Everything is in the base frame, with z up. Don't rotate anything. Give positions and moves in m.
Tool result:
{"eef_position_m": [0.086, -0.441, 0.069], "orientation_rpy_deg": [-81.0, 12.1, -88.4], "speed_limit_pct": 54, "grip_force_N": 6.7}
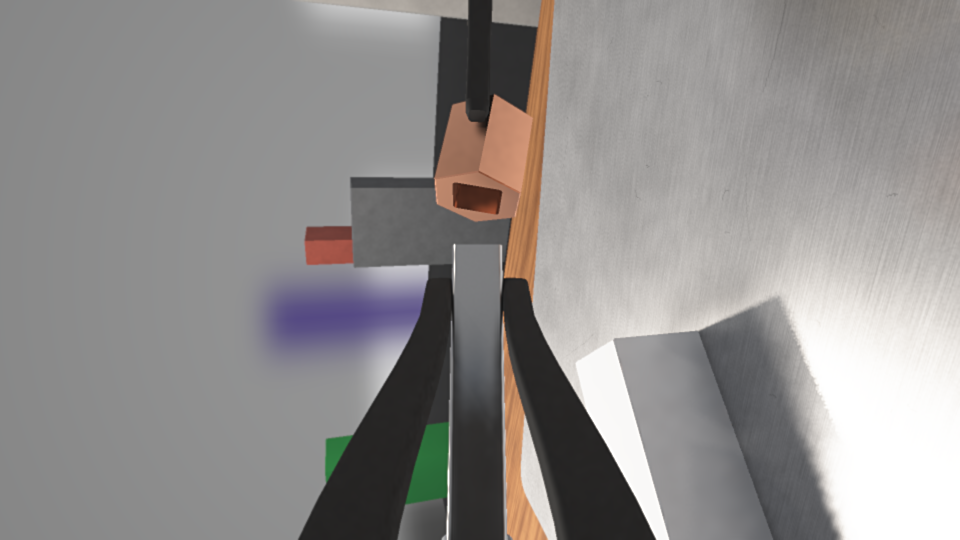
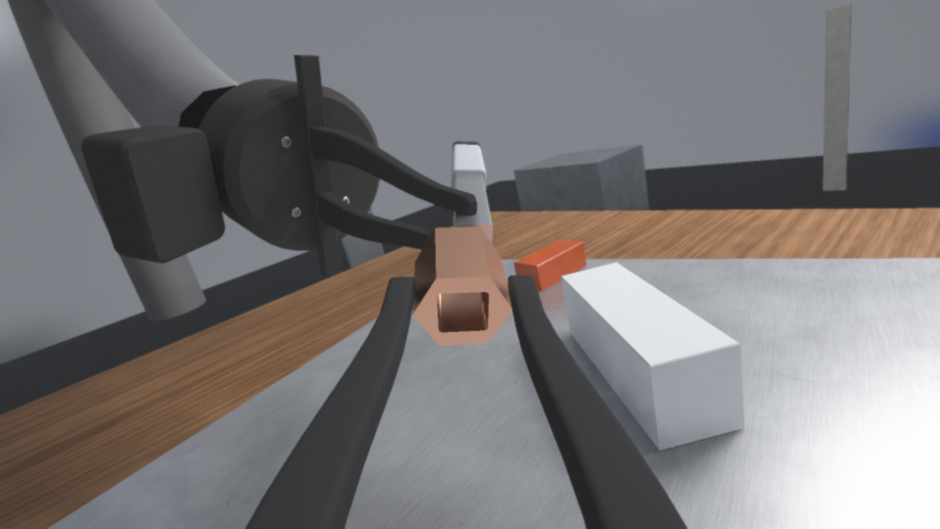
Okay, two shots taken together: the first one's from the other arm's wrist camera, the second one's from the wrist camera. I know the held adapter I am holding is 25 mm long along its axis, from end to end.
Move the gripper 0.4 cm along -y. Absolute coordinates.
[0.086, -0.445, 0.069]
